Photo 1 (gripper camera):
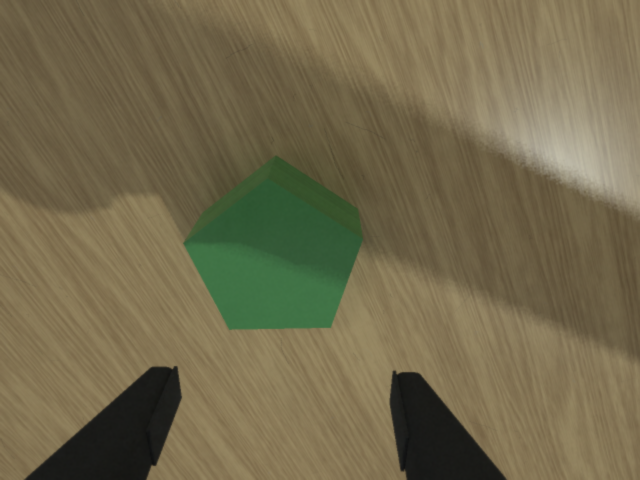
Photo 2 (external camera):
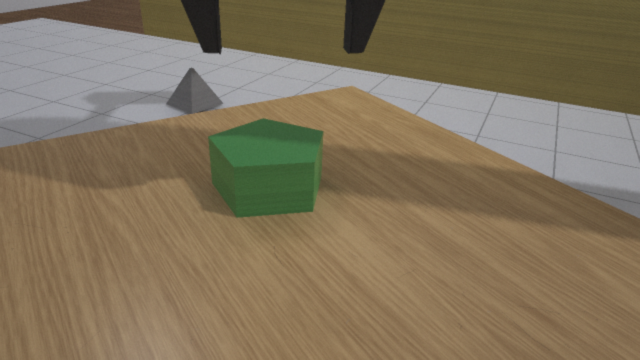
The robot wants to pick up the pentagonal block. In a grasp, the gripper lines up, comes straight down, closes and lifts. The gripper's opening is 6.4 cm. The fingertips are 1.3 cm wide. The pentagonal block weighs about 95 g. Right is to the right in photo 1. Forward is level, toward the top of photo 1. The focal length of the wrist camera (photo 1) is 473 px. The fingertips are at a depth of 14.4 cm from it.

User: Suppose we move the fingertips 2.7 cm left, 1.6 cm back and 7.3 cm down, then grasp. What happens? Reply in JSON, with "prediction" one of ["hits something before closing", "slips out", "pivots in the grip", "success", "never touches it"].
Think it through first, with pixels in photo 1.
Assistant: Open fingertips: (169, 297) and (309, 301)
Their height above the table: 1.4 cm
Way in: a finger hits the pentagonal block at (310, 310).
Answer: {"prediction": "hits something before closing"}

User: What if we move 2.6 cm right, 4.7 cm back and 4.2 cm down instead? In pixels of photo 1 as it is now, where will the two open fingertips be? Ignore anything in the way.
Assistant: (282, 400) and (432, 403)

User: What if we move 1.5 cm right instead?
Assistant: (227, 382) and (438, 386)
